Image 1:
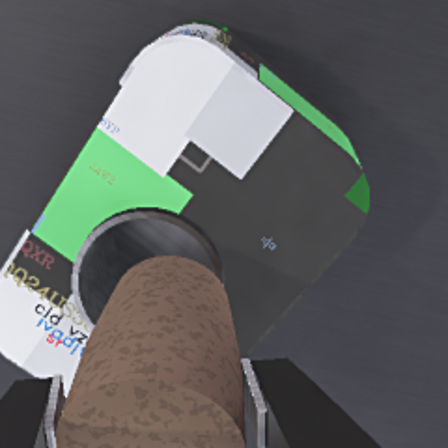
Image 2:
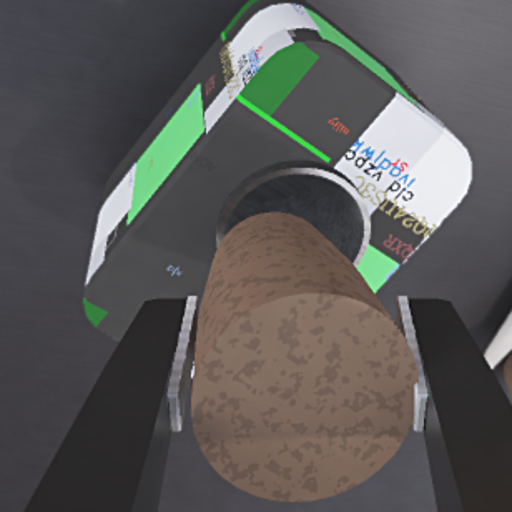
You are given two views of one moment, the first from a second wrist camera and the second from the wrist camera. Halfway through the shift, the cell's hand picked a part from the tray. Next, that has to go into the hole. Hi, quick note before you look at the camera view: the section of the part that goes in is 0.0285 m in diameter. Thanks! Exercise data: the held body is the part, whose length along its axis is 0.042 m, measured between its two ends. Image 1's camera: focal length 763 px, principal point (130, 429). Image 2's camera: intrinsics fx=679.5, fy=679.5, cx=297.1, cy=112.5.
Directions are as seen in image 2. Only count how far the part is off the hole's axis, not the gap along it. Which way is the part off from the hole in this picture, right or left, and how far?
Left, 6 mm
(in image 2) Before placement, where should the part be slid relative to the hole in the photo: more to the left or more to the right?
It should be slid more to the right.
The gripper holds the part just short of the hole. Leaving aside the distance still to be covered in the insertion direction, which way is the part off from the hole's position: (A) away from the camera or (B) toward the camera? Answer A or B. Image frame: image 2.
B
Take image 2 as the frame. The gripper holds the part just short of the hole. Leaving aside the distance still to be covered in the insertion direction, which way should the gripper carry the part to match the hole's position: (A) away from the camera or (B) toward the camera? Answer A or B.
A
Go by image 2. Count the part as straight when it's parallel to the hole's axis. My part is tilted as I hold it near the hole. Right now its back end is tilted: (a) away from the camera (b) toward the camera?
b
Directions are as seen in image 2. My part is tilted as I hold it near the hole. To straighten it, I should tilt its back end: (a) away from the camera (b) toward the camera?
a
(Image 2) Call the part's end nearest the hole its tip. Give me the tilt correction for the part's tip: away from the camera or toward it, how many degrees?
Toward the camera, 11°
